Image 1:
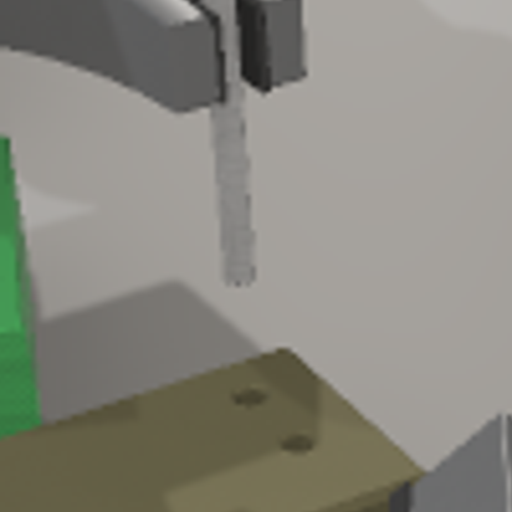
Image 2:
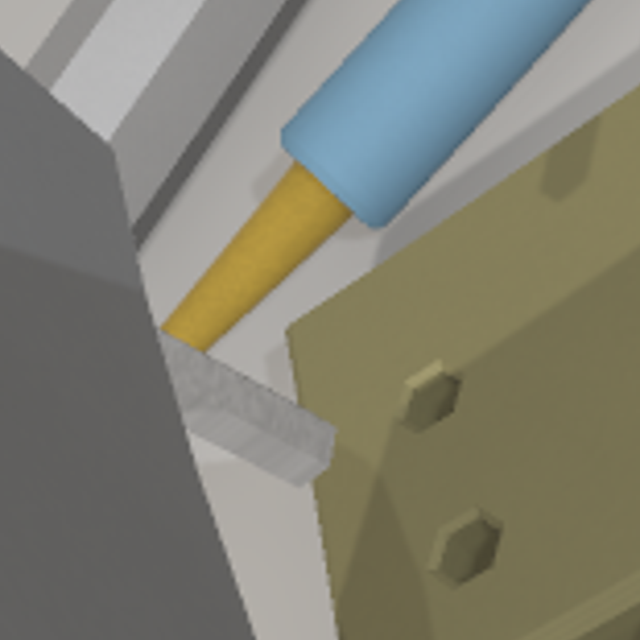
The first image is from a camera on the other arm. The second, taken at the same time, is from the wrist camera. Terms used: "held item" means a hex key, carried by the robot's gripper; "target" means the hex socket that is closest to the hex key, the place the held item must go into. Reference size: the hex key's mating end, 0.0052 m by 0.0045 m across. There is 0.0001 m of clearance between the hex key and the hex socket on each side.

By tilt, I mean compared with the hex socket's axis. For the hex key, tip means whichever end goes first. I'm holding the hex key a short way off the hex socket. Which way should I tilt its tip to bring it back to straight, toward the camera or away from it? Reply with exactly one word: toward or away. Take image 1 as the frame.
away

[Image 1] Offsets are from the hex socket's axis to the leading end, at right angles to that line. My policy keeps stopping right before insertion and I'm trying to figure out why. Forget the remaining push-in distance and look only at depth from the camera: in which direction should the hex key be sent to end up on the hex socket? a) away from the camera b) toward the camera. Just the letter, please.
b
